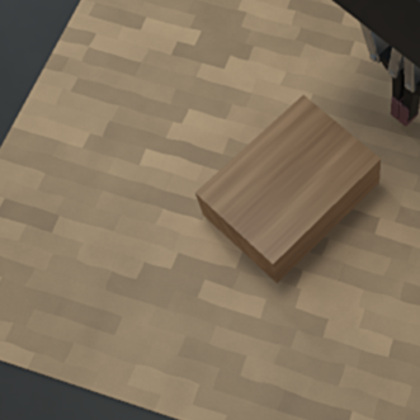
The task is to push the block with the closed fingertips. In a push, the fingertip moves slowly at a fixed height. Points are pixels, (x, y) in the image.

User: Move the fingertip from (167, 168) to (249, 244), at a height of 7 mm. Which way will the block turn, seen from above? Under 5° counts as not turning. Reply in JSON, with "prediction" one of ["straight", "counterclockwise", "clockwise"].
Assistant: {"prediction": "counterclockwise"}
